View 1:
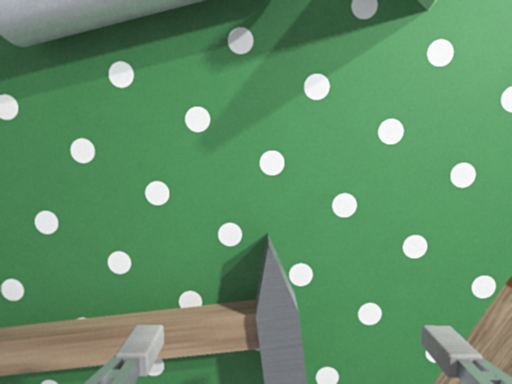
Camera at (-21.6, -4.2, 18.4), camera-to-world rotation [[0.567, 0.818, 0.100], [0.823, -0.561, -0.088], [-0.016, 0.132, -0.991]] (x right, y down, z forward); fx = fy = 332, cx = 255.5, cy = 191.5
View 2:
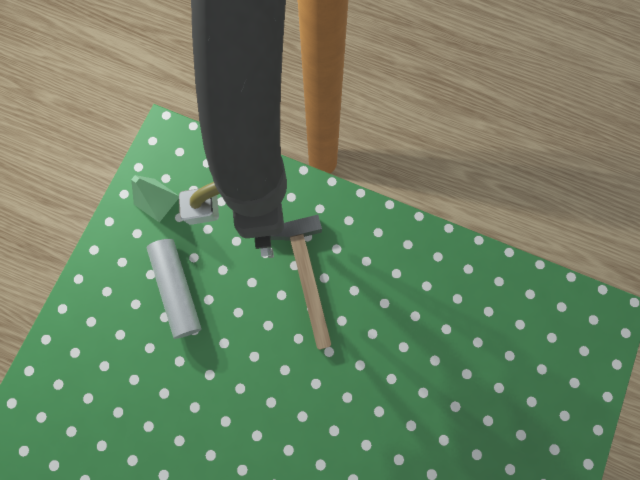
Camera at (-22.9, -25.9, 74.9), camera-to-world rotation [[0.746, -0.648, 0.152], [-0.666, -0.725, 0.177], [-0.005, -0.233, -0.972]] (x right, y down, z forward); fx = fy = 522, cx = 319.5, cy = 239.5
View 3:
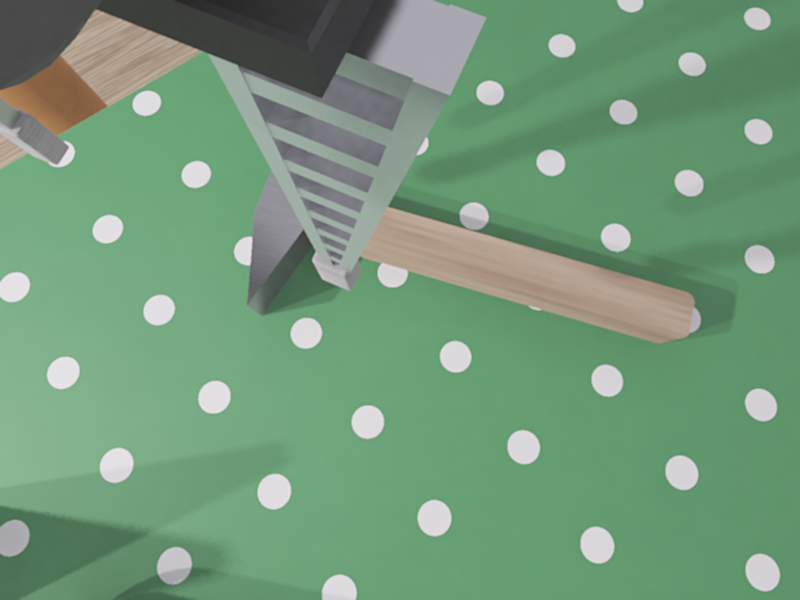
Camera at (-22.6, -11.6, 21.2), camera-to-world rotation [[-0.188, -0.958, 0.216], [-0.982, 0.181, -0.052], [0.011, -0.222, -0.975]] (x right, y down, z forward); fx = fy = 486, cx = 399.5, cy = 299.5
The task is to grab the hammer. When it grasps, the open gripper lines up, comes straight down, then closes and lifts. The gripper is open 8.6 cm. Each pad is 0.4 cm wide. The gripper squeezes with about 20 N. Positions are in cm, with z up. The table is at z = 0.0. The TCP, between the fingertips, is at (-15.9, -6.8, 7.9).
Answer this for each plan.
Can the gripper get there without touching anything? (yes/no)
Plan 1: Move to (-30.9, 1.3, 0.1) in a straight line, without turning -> no
